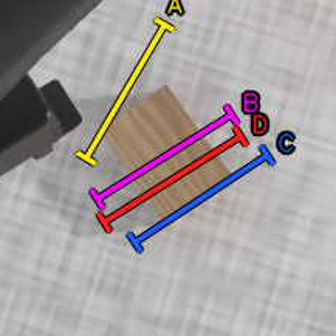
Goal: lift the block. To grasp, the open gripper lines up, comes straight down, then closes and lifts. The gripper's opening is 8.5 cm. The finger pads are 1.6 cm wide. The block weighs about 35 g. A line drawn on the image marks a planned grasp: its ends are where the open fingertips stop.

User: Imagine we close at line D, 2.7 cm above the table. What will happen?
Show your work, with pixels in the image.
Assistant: Open fingertips: [104, 222] and [240, 136]
Way in: clear.
Between the pads: nothing. They close 0.5 cm short of it.
Answer: The fingers miss it, and close on air.
